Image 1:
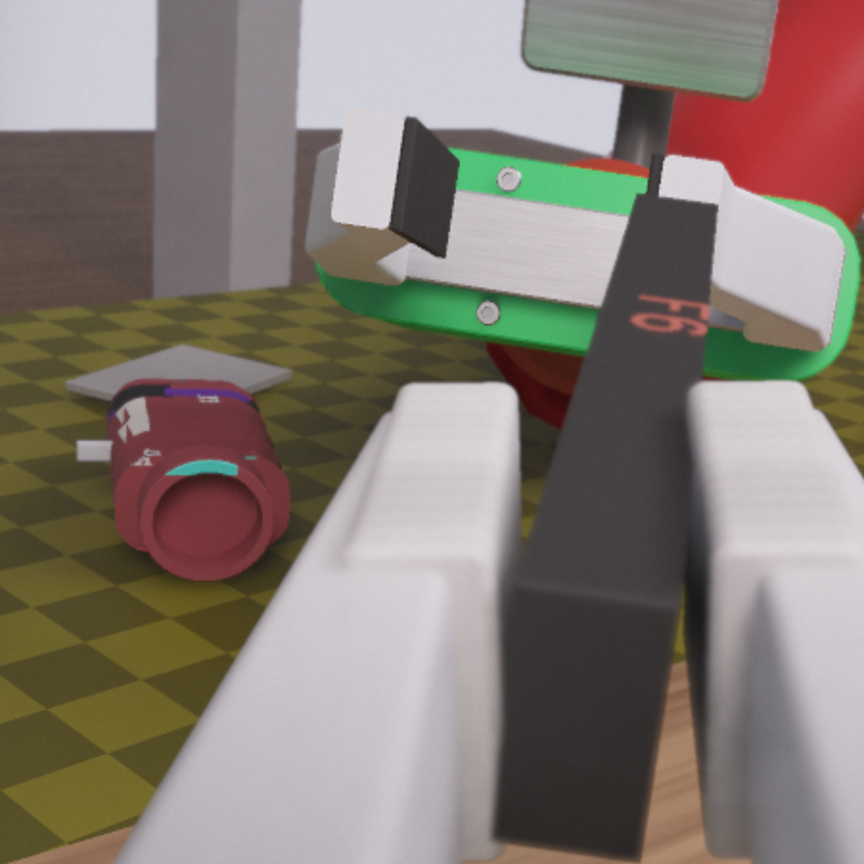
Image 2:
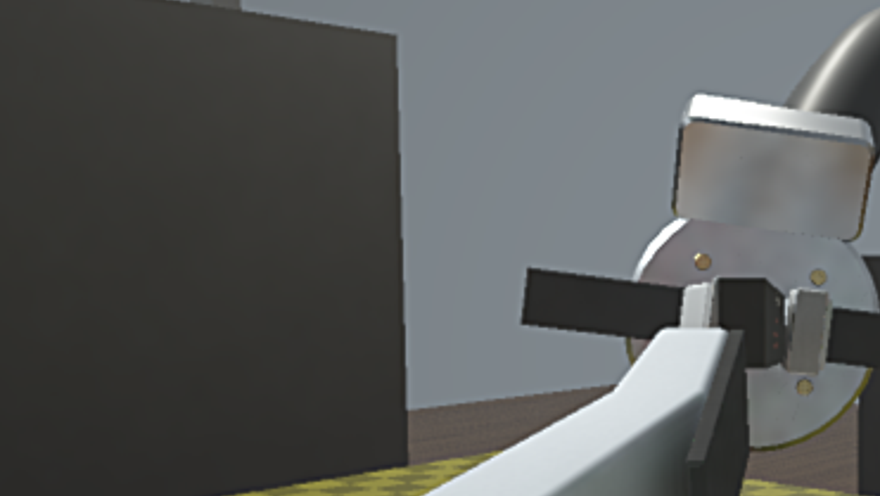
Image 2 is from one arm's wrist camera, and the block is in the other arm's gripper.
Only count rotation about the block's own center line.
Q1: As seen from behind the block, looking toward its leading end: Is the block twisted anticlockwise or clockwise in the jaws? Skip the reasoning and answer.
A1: clockwise

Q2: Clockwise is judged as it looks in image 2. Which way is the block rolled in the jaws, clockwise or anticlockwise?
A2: anticlockwise

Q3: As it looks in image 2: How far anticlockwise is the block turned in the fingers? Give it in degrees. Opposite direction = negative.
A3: 7

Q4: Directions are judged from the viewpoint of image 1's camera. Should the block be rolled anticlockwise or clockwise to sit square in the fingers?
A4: anticlockwise
